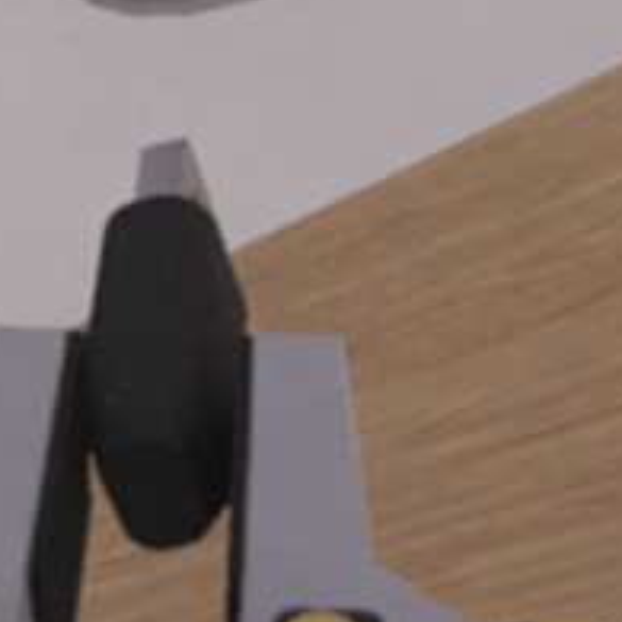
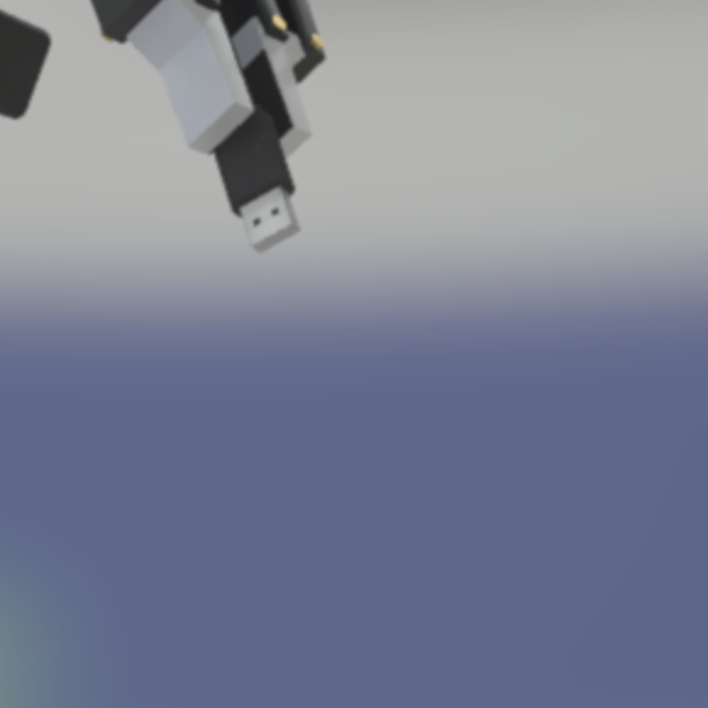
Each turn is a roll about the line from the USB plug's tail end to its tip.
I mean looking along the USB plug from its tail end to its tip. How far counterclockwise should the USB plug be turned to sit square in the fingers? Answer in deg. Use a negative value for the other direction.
-17
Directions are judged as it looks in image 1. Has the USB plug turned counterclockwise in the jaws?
yes
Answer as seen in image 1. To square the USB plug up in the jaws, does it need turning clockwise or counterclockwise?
clockwise
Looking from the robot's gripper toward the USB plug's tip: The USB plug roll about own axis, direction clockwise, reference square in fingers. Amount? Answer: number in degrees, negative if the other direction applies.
-17
